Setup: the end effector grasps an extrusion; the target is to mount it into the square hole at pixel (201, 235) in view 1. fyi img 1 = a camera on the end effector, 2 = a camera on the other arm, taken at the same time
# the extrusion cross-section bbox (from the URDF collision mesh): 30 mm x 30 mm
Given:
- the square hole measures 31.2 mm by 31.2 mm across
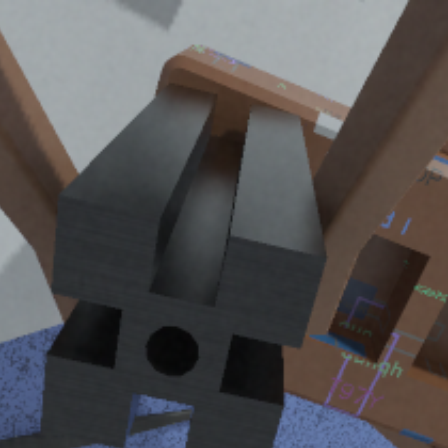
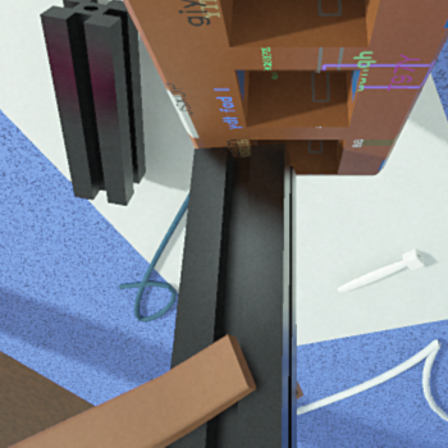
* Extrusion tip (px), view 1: [221, 168]
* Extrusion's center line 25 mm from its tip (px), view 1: [214, 193]
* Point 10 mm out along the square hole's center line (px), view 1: [196, 247]
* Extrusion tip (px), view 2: [249, 164]
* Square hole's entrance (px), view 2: [297, 158]
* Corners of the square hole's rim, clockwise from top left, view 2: [249, 139], [345, 139], [337, 174], [256, 174]
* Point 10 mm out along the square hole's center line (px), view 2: [297, 185]
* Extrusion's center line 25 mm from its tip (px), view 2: [245, 234]
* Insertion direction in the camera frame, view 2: [0.00, -0.91, 0.42]
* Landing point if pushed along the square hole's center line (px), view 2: [249, 158]
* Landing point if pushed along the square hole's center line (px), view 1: [222, 167]
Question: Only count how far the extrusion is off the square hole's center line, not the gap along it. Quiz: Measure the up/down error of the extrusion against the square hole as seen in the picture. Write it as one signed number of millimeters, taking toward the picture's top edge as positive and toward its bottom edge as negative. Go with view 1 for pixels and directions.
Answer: +16.1 mm
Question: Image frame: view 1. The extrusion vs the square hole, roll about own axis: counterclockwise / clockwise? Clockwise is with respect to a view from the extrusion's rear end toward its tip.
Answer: Counterclockwise
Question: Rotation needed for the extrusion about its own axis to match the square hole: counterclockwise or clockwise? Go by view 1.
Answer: Clockwise
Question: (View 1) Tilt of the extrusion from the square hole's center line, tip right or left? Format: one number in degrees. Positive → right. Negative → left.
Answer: -1
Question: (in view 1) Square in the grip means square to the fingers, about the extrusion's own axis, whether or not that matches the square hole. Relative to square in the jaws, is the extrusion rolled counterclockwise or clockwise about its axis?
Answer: Clockwise
